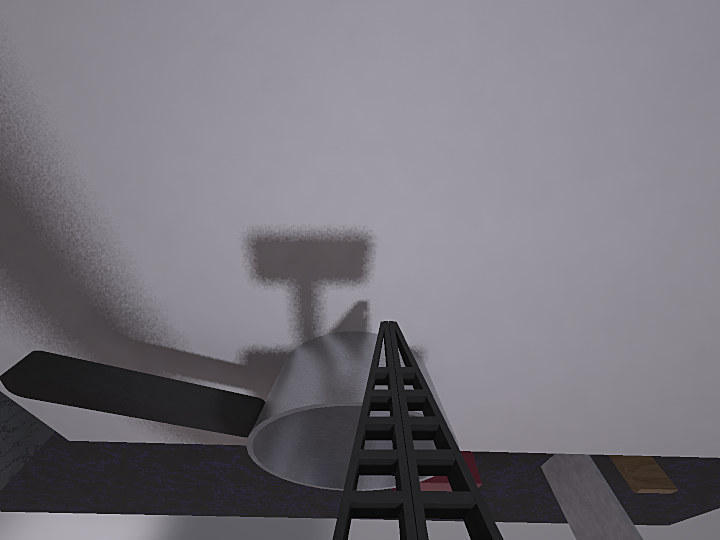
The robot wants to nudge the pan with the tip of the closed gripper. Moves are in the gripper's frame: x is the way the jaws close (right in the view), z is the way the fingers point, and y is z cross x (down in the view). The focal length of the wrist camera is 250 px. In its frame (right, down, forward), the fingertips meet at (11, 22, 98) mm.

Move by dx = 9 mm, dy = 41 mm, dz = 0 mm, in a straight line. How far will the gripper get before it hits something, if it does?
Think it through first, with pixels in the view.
Path of the gripper's tip: (388, 325) to (401, 384)
Height above the table: 48 mm to 48 mm
Nothing is in the way.
Answer: All the way

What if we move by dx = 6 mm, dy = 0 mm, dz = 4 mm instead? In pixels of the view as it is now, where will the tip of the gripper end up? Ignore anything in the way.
(402, 317)

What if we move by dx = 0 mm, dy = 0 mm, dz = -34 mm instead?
(398, 416)
